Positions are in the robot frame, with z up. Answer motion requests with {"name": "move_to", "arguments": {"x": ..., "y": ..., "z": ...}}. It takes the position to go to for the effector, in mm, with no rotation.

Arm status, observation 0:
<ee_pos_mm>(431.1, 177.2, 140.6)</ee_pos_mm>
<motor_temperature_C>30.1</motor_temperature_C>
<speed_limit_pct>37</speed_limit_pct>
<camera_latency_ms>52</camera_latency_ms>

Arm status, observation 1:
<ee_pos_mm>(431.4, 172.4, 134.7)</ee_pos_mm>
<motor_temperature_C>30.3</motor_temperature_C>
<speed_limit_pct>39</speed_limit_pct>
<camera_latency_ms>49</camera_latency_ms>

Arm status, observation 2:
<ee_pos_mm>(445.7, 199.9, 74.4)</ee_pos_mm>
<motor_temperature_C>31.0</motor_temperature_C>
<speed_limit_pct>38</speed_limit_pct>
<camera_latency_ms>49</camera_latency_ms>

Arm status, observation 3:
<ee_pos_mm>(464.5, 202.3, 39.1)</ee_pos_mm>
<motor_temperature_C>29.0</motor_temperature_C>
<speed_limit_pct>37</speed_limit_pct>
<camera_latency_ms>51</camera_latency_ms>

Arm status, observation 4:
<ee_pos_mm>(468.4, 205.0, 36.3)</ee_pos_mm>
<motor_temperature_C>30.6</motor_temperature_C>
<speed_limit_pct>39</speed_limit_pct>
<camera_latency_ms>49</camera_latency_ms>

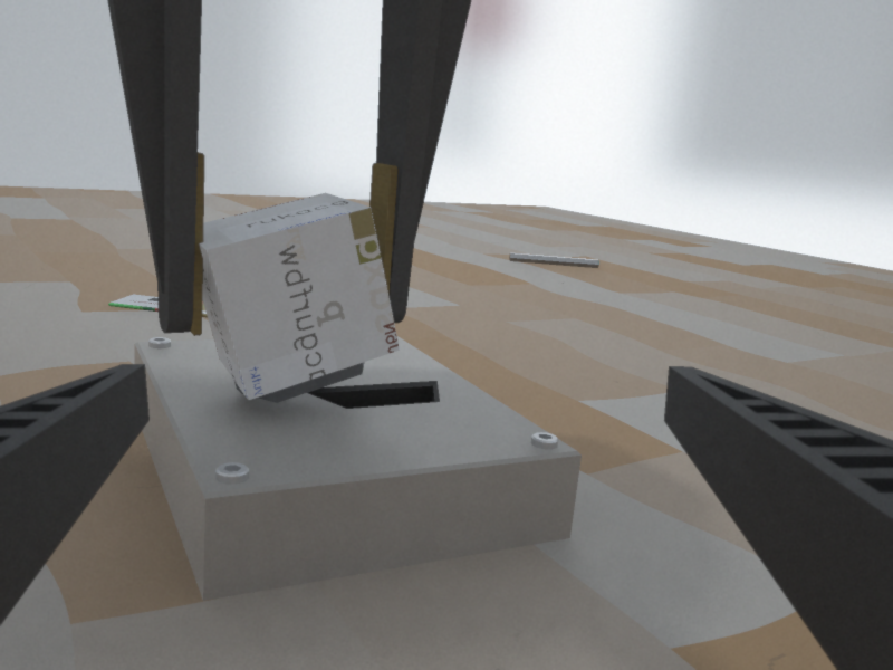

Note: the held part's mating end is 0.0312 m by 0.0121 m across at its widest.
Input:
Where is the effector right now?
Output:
(468.4, 205.0, 36.3)
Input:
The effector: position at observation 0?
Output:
(431.1, 177.2, 140.6)
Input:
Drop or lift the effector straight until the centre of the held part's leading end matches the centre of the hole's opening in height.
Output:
{"name": "move_to", "arguments": {"x": 468.4, "y": 205.0, "z": 32.0}}
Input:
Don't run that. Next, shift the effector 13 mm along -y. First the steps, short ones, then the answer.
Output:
Now at (468.4, 205.0, 36.3)
Move by (0.0, -13.0, 0.0)
x: 468.4 + 0.0 = 468.4
y: 205.0 - 13.0 = 192.0
z: 36.3 + 0.0 = 36.3
Final answer: {"name": "move_to", "arguments": {"x": 468.4, "y": 192.0, "z": 36.3}}
